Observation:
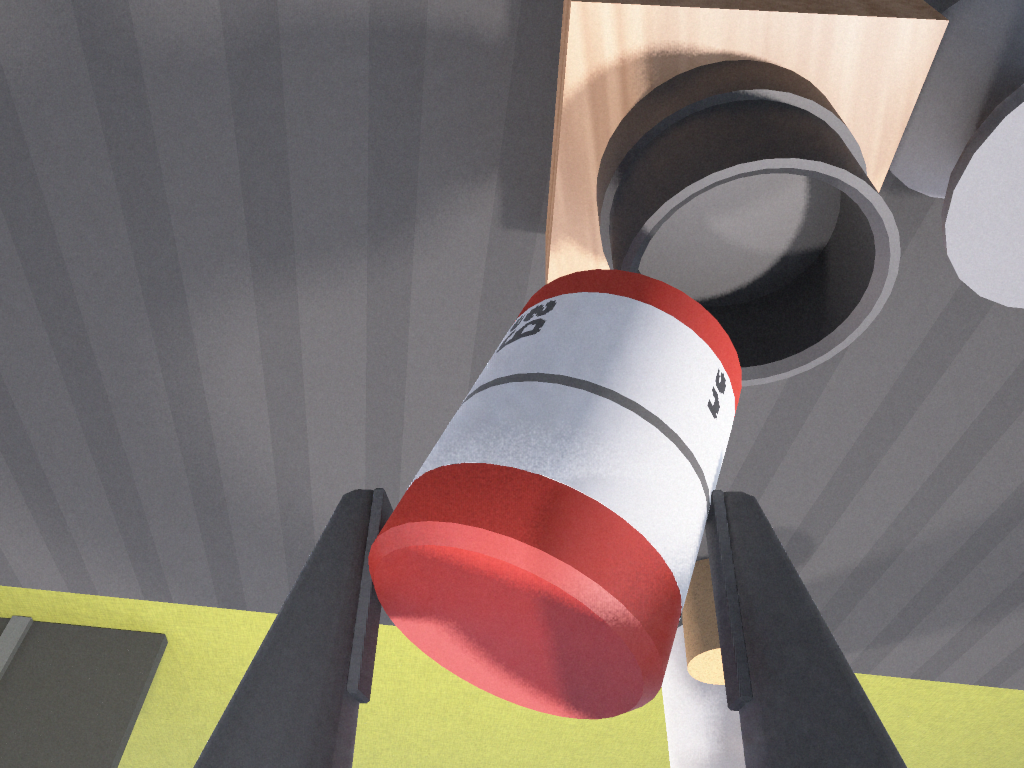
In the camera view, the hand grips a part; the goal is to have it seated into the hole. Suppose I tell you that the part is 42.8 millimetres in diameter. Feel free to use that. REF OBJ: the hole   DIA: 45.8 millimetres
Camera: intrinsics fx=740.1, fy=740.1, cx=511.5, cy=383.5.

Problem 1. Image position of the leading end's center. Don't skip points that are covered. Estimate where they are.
[625, 360]
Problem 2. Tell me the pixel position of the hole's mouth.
[754, 286]
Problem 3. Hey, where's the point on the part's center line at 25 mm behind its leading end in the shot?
[583, 456]
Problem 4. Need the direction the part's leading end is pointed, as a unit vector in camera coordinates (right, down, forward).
[0.38, -0.65, 0.66]
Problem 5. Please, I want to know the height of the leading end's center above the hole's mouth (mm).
16
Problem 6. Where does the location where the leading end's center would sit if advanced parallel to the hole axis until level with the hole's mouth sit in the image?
[619, 310]
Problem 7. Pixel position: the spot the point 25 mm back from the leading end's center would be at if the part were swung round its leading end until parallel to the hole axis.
[637, 461]
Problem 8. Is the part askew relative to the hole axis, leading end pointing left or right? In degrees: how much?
20° right
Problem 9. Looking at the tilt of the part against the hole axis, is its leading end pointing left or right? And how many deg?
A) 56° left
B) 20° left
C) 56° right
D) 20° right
D
